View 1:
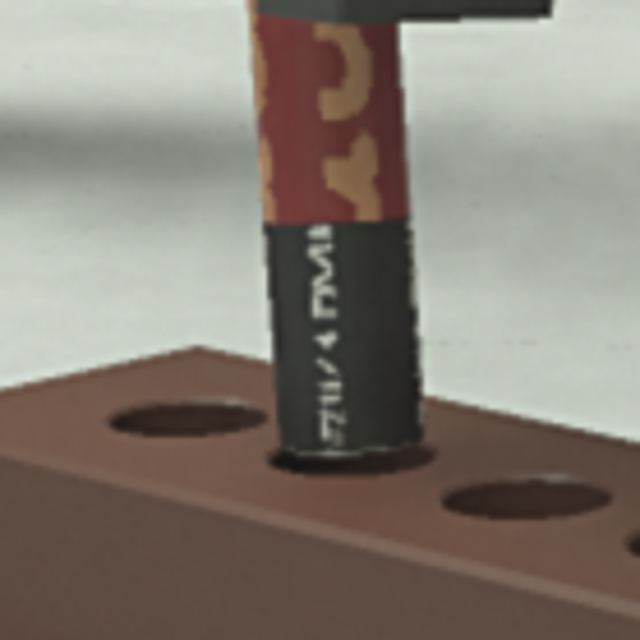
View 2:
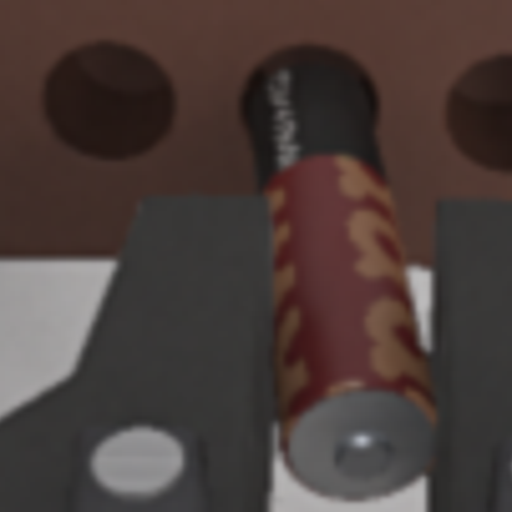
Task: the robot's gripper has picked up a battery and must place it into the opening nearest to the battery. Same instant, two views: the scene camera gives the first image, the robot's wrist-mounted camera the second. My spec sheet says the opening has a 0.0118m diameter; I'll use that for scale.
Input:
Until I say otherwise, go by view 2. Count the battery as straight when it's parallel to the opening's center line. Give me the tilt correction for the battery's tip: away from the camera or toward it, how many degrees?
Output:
Away from the camera, 4°
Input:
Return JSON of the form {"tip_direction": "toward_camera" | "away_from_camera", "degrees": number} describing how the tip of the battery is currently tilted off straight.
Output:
{"tip_direction": "toward_camera", "degrees": 4}
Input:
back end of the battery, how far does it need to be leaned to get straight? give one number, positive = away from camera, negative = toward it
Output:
-4°
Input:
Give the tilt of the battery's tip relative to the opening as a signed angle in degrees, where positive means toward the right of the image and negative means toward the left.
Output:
-6°
